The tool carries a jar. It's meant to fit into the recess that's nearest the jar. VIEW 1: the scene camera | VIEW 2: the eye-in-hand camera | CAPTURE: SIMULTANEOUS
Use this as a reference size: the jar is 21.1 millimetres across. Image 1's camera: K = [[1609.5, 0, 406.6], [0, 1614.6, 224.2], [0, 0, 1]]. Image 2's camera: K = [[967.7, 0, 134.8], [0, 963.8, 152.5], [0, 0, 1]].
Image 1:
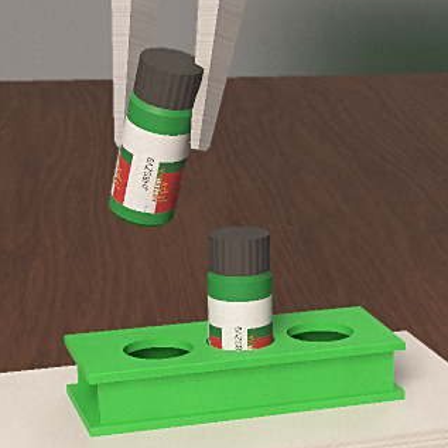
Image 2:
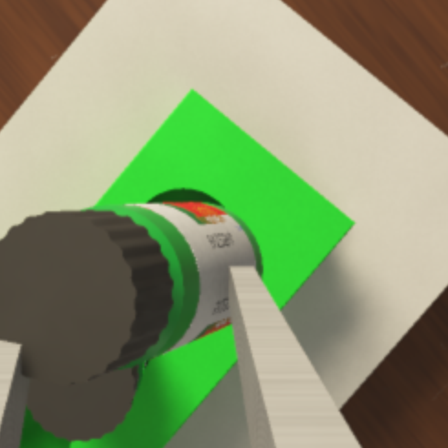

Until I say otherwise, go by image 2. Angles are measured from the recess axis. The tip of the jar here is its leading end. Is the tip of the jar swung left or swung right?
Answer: It's swung right.

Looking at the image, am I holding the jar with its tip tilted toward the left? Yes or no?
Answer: No

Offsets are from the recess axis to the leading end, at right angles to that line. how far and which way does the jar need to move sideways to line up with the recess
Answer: 4.4 mm left

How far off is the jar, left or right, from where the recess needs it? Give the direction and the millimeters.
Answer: 4.4 mm right

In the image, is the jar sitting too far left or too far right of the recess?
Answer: Right

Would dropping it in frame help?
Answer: Yes

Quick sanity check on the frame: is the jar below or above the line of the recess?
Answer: Above

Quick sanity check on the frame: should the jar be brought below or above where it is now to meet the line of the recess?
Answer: Below

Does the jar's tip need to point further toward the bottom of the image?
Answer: No

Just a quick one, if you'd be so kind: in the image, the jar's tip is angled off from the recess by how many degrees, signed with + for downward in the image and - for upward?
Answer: +4°

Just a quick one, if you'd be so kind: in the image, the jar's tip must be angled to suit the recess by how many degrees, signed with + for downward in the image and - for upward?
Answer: -4°
